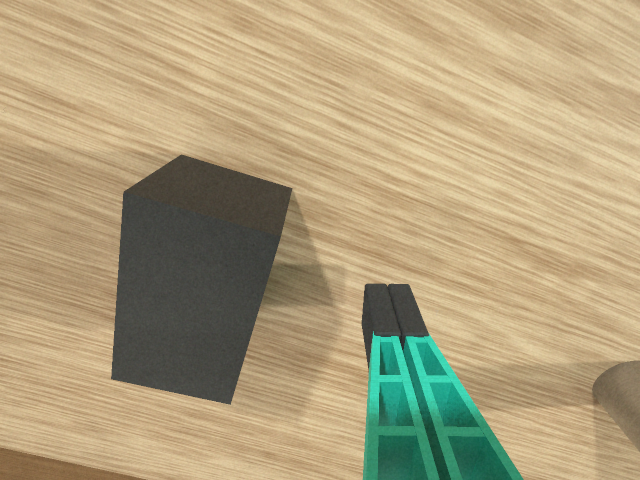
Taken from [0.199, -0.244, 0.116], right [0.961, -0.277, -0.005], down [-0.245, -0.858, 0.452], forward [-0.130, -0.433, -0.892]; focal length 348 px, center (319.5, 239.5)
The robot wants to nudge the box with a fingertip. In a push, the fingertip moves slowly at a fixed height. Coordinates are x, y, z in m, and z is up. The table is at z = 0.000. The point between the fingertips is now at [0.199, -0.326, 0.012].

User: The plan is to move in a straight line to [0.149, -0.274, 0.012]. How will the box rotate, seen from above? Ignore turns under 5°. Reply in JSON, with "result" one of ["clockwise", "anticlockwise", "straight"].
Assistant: {"result": "anticlockwise"}
